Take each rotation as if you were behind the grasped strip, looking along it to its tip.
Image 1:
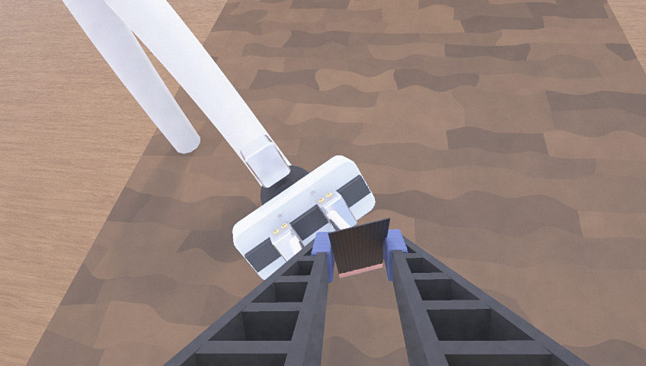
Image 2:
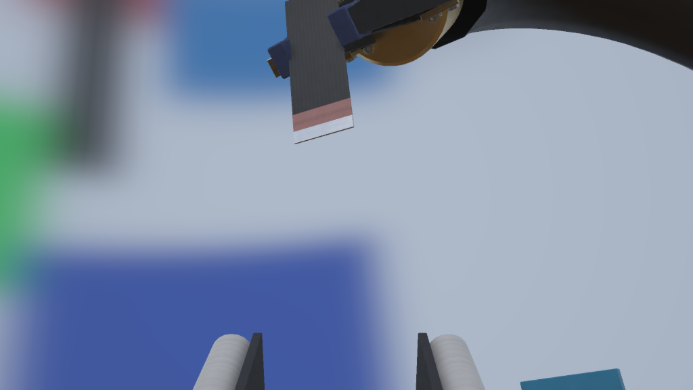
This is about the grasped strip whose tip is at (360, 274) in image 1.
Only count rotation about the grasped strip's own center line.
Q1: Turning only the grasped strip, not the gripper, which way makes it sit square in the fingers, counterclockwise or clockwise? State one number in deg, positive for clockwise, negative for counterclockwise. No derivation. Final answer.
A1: 12.6
